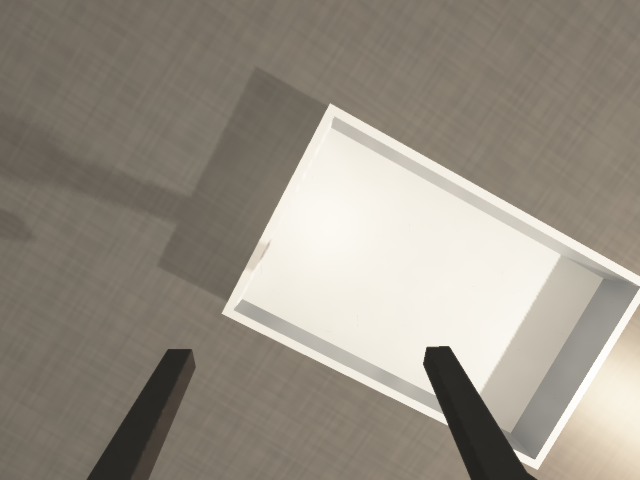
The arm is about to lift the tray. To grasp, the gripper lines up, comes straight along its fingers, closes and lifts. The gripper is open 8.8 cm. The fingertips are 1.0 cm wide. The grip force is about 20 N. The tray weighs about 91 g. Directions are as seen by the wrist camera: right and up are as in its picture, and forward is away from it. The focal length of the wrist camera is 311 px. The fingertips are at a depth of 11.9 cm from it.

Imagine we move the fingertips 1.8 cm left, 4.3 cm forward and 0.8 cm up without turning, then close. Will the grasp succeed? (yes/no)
yes

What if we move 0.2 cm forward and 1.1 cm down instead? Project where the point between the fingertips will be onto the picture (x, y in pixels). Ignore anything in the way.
(310, 383)

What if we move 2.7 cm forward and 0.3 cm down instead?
(312, 341)
